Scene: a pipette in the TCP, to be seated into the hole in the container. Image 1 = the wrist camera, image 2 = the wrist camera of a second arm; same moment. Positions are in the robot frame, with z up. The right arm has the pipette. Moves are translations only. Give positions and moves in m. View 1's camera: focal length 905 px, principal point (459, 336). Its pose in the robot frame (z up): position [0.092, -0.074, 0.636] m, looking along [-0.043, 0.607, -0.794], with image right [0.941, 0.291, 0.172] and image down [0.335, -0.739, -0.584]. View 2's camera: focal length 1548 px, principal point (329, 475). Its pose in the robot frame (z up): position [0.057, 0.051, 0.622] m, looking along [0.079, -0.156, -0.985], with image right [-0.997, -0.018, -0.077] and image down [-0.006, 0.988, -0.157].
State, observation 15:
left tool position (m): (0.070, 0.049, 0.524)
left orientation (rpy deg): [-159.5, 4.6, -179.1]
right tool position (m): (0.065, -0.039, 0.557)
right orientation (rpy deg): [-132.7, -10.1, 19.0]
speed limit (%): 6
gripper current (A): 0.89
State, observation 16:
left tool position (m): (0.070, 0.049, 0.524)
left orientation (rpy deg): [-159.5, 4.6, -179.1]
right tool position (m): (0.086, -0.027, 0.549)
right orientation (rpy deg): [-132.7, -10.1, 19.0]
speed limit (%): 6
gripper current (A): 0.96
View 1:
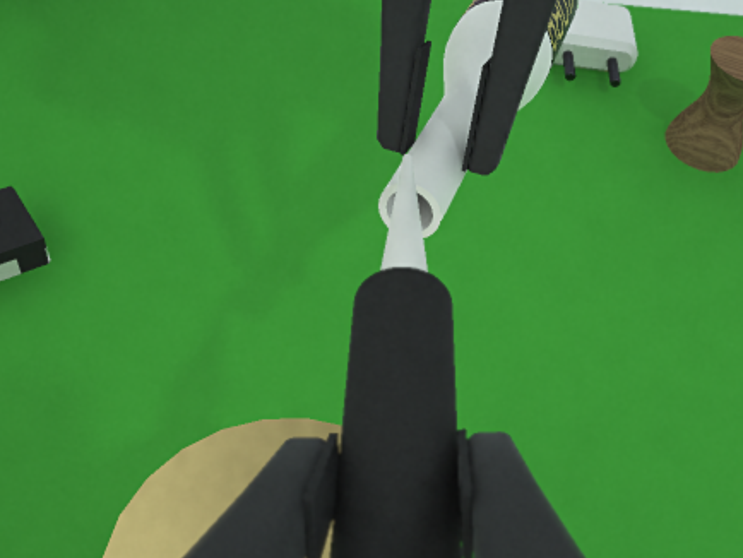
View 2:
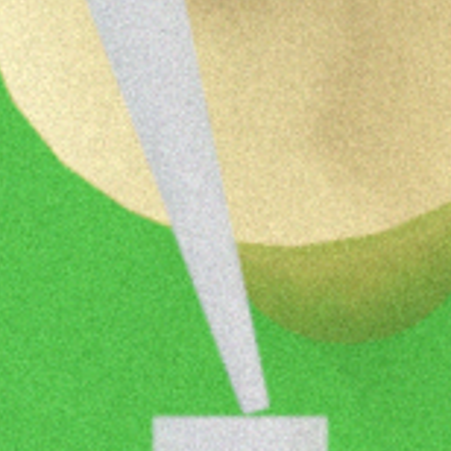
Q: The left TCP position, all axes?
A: (0.070, 0.049, 0.524)
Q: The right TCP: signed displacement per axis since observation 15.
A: (0.021, 0.012, -0.008)
